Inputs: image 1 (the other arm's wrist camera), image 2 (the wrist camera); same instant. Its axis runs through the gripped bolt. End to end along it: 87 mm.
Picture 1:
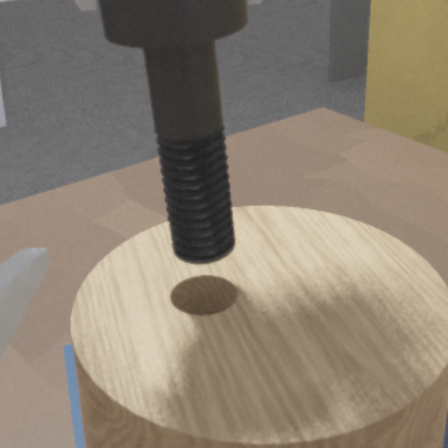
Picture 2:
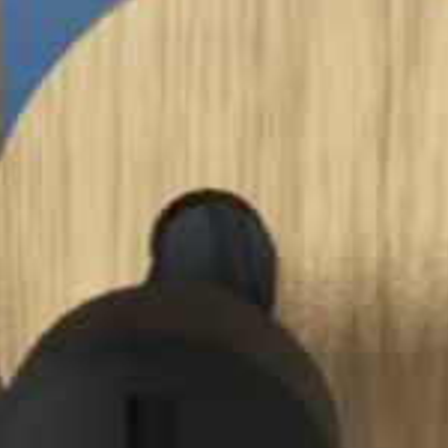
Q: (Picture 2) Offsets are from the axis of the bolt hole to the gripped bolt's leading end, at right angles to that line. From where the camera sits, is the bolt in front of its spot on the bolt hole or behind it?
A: in front
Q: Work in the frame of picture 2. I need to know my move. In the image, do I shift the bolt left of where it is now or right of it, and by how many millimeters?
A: Left of it, 1.3 mm
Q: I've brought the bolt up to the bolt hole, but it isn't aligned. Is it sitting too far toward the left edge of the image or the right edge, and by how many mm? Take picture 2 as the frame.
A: The right edge, 1.3 mm
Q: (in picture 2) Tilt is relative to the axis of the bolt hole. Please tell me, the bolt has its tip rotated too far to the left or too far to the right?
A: Too far to the right.
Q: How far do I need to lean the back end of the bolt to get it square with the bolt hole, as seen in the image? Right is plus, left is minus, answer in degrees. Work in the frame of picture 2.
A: 4.7°
